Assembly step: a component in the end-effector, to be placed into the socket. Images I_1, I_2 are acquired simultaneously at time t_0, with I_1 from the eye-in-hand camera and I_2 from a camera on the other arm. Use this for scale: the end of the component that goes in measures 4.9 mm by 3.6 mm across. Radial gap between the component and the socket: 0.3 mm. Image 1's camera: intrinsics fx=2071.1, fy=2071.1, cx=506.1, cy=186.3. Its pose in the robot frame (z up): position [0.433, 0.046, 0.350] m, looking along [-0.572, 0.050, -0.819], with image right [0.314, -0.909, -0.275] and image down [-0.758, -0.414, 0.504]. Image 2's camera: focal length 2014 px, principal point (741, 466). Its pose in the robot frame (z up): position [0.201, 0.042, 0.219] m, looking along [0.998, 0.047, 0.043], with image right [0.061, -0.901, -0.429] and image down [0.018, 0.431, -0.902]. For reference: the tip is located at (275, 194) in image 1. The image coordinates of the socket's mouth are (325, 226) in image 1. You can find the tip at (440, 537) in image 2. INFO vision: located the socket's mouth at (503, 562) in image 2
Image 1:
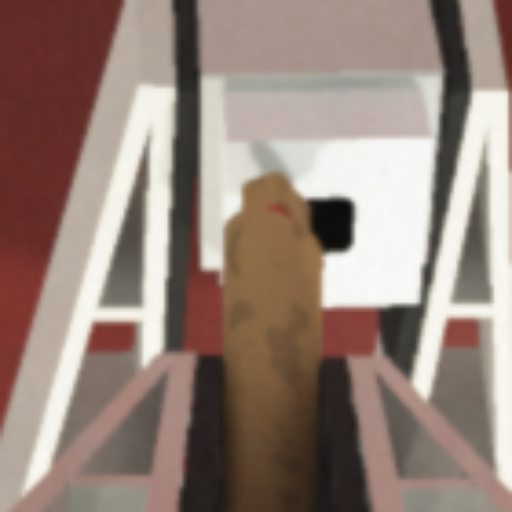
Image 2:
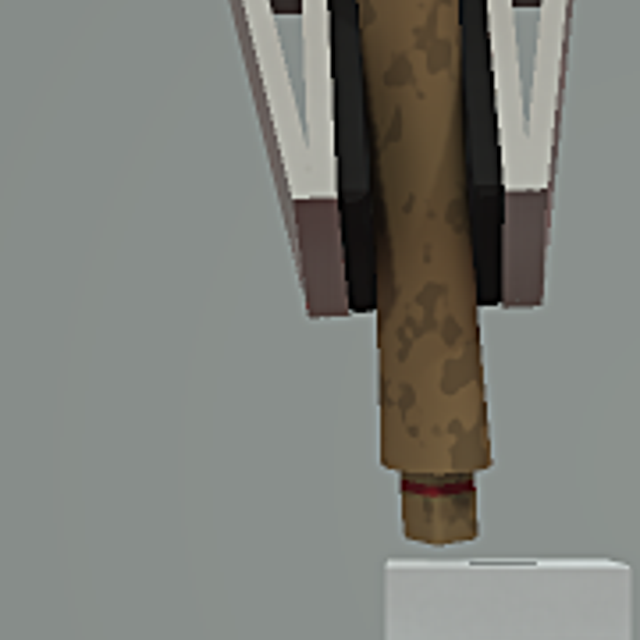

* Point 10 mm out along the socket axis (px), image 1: (336, 314)
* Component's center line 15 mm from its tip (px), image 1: (272, 358)
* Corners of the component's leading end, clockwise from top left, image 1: (237, 182), (281, 168), (312, 206), (269, 220)
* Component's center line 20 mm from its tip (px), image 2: (422, 247)
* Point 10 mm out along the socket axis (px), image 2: (504, 414)
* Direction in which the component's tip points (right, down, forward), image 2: [0.04, 0.99, 0.17]
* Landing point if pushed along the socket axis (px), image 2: (440, 561)
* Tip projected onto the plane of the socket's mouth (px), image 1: (273, 181)

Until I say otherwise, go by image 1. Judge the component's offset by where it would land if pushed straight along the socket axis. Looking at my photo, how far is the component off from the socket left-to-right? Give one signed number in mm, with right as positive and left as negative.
-3.5 mm

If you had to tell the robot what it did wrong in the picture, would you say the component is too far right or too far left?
I'd say it's too far left.

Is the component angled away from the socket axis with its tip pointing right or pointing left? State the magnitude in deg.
5.1 degrees right

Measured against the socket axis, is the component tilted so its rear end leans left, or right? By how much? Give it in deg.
5.1 degrees left

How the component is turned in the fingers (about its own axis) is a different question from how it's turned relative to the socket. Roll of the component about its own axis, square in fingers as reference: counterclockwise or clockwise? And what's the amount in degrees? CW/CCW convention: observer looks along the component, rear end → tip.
29.7 degrees counterclockwise

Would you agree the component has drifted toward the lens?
Yes

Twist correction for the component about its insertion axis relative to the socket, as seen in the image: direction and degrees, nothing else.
clockwise 29.7°

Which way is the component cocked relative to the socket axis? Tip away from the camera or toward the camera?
Toward

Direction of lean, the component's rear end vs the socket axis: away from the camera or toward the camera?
Away

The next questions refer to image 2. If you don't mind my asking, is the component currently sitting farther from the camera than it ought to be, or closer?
farther

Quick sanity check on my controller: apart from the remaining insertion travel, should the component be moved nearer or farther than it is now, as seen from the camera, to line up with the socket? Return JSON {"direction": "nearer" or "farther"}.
{"direction": "nearer"}
